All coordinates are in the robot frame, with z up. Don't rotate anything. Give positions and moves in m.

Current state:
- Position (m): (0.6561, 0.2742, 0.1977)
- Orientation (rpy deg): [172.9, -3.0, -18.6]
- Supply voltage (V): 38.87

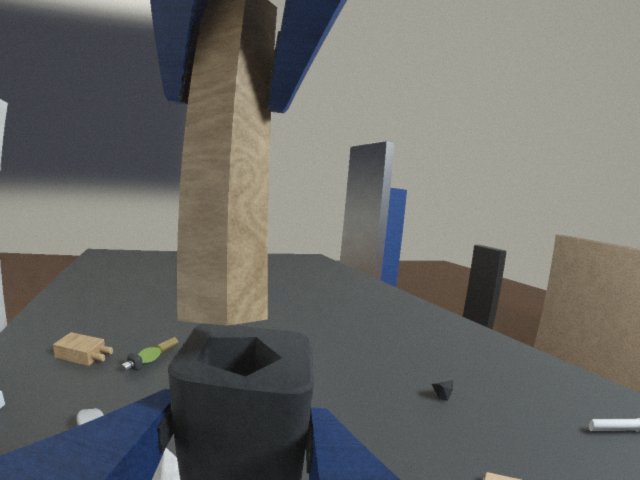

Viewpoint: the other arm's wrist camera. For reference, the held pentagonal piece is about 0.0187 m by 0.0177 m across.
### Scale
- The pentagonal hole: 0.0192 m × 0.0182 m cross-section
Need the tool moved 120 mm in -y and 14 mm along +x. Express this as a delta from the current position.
(0.0140, -0.1200, 0.0000)
